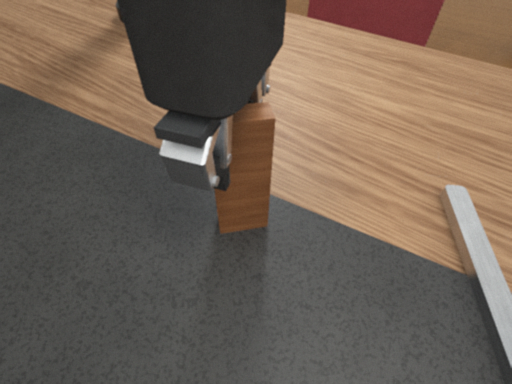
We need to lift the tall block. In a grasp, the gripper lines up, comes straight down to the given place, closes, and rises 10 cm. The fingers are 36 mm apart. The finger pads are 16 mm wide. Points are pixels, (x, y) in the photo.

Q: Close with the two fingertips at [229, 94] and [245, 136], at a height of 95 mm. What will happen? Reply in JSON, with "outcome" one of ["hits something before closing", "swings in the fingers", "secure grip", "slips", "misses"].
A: {"outcome": "misses"}
